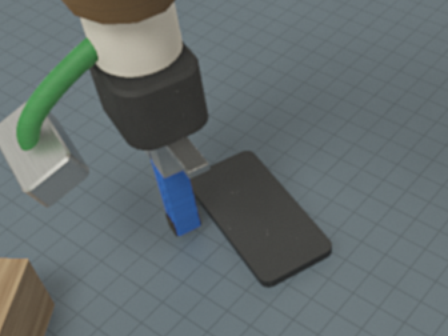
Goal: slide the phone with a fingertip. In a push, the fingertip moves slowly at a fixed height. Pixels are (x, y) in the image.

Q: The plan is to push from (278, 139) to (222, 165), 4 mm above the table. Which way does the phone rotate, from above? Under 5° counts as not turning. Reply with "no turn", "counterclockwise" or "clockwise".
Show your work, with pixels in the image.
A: In the image, it goes mostly left.
The center of mass is at (256, 214).
The push's line passes above the center of mass.
Pushing left, above the center of mass, turns it counterclockwise.
Answer: counterclockwise
